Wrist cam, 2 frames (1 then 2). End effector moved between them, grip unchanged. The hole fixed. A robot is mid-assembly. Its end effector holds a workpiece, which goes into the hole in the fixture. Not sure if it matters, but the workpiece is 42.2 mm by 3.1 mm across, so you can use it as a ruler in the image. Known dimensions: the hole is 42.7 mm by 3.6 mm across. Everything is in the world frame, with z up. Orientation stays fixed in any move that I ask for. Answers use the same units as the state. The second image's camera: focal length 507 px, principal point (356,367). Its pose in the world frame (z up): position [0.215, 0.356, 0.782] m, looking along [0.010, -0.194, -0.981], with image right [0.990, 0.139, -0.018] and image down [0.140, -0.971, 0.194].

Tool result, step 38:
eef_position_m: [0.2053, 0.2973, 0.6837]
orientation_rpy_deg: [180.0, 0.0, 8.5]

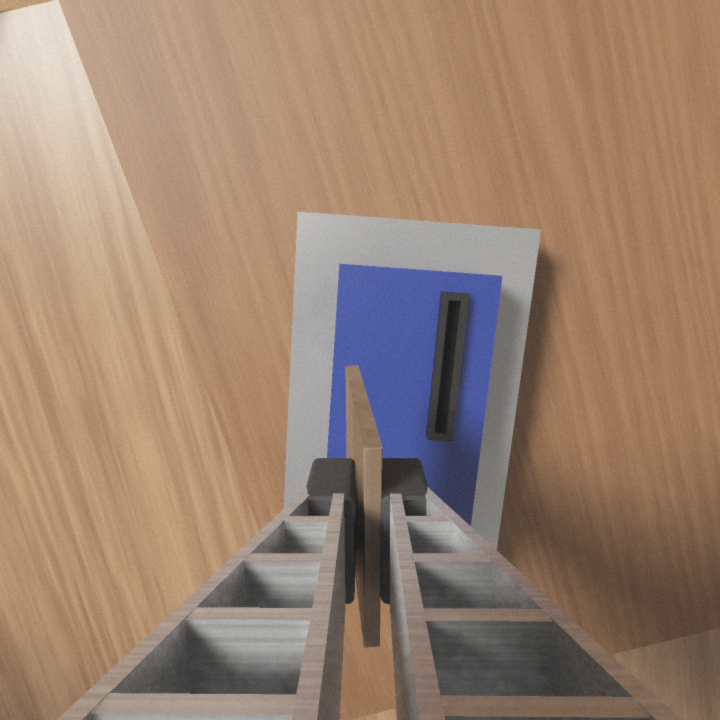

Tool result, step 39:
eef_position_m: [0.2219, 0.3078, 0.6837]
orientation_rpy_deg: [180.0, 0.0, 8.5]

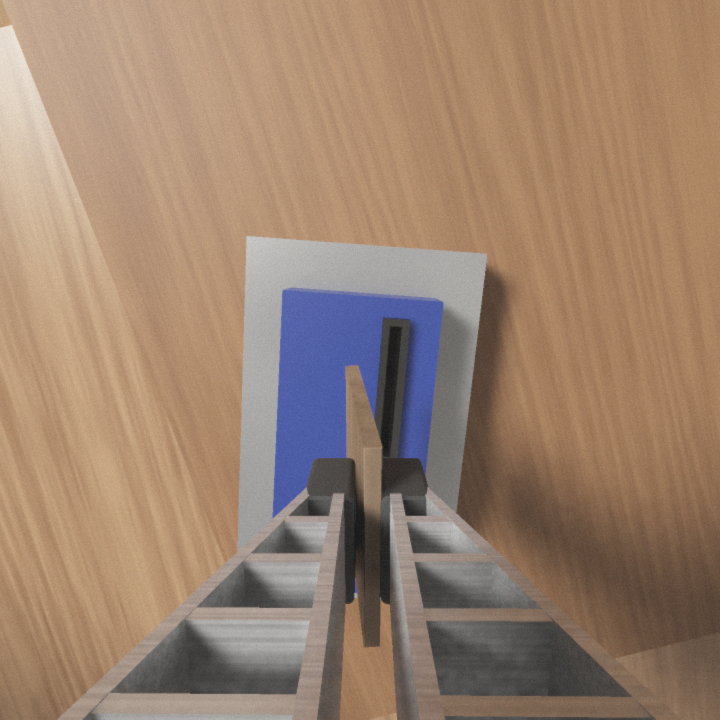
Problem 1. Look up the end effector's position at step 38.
[0.2053, 0.2973, 0.6837]
